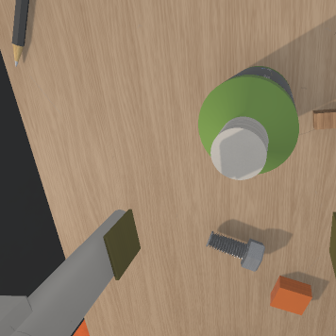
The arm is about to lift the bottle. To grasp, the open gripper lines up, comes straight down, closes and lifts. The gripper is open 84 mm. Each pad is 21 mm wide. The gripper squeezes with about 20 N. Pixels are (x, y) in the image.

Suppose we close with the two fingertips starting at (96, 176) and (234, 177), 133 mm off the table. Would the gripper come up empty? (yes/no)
yes
